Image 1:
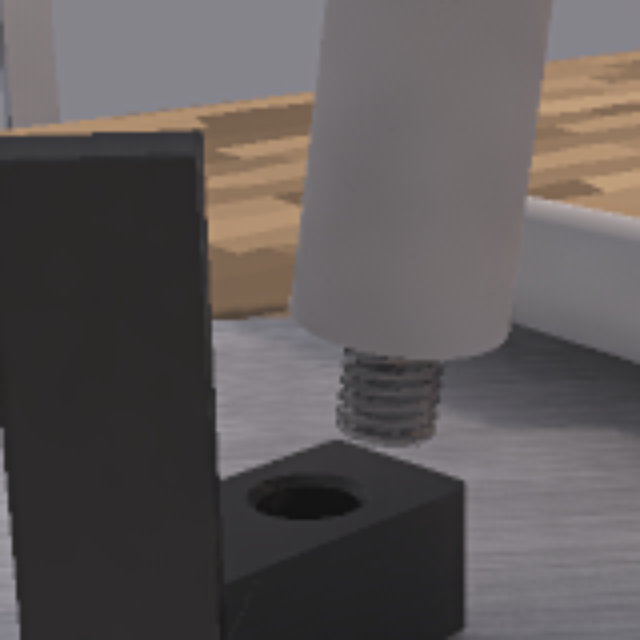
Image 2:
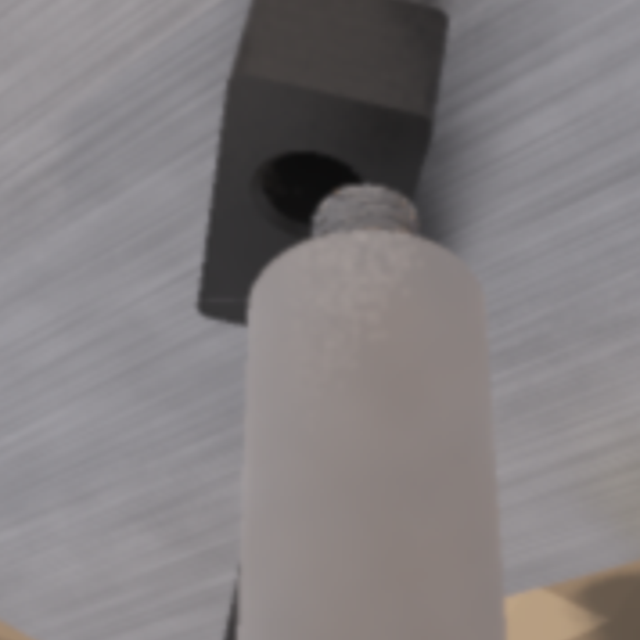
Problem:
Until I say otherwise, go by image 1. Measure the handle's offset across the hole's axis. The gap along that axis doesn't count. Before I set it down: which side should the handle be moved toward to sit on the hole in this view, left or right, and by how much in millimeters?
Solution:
Left, 12.4 millimeters
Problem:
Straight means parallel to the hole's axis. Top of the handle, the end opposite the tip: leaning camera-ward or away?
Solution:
Camera-ward
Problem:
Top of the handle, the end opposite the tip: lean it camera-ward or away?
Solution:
Away
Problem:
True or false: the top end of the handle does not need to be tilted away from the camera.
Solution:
False
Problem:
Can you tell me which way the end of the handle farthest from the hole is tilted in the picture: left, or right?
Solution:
Right
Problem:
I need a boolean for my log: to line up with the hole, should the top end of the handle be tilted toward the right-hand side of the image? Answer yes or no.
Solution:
no
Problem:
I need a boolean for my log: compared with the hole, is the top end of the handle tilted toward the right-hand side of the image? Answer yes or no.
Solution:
yes
